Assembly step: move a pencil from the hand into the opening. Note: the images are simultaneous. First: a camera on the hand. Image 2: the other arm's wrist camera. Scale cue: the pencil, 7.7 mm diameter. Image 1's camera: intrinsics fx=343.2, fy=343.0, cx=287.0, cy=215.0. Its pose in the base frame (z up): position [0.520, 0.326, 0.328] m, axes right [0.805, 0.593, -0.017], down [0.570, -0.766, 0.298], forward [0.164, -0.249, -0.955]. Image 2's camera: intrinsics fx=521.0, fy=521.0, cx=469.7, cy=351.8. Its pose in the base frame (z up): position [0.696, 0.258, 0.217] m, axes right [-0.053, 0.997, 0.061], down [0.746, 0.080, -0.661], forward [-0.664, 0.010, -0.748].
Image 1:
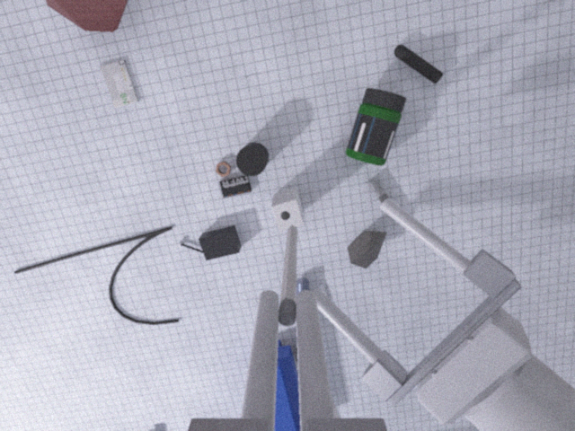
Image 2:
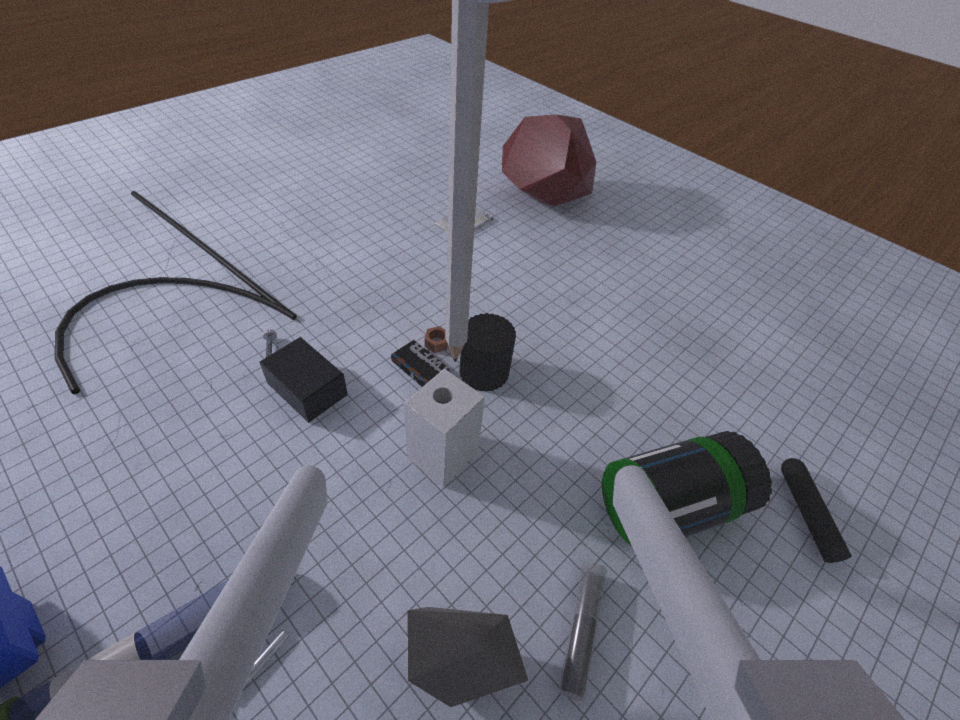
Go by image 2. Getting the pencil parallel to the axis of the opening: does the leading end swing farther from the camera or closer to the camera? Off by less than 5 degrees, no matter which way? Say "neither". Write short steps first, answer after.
If it were straight, the pencil would be seen about 40° from end-on
It's seen about 41° from end-on
Its rear end leans 41 - 40 = 1° farther from the camera, so its leading end points closer to the camera
Final answer: neither
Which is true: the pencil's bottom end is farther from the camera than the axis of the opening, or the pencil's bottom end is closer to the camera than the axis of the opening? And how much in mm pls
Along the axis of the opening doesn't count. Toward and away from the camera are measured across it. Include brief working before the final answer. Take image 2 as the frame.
Image 2: leading end at [455, 361], opening at [442, 395]
Image 1: leading end at [292, 225], opening at [285, 215]
Let g be the gap along the axis, d the offset away from image 2's camera, and s the offset to the right in image 2
s ≈ 4.2 mm
In image 2 it looks 12.6 mm out along the axis: 0.6 g + 0.8 d - 0.01 s = 12.6
In image 1 it looks 7.2 mm out along the axis: 0.3 g - 0.47 d - 0.83 s = 7.2
Solving: g = 27.8 mm, d = -5.0 mm
Final answer: Closer, 5.0 mm
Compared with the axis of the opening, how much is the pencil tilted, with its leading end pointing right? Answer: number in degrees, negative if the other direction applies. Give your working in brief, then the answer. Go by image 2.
Leading end at [455, 361]
50 mm back along its center line: [460, 249]
If it were straight, that would be at [461, 250]
The difference has a component of 2.0 px left
At about 3.4 px/mm, that's 2.0 / 3.4 = 0.6 mm
Its rear end leans asin(0.6 / 50) = 1° that way, so its leading end points right
Final answer: 1
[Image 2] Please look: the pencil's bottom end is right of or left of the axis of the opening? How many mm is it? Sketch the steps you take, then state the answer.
Leading end at [455, 361], opening at [442, 395]
Gap along the axis ≈ 27.9 mm
Pushed straight in, it lands at [452, 405]
Its miss has a component of 10.3 px right
Scale that way ≈ 2.45 px/mm
Offset = 10.3 / 2.45 = 4.2 mm
Final answer: Right, 4.2 mm
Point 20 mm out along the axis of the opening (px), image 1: [284, 223]
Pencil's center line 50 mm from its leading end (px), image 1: [291, 250]
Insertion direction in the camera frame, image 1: [0.02, -0.30, 0.95]
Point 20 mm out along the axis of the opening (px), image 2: [443, 364]
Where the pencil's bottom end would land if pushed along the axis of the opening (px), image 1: [292, 214]
